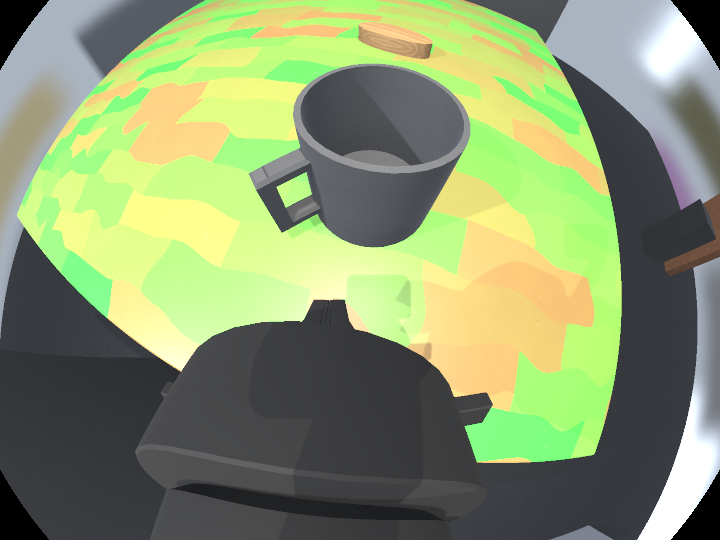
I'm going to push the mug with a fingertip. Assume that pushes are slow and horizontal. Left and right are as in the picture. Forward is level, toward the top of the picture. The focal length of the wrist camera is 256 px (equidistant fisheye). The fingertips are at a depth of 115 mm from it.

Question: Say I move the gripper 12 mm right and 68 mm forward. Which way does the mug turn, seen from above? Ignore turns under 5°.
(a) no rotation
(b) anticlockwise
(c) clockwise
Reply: a
